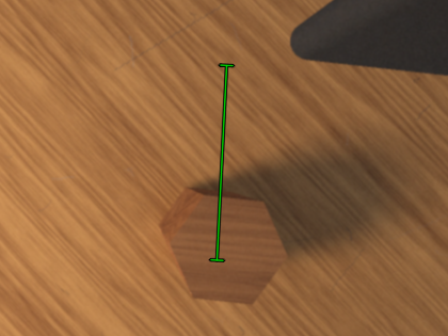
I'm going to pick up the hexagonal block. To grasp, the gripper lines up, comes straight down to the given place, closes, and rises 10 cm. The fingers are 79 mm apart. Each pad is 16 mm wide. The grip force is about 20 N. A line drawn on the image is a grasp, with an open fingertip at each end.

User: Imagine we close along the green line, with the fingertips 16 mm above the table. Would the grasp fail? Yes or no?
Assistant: Yes
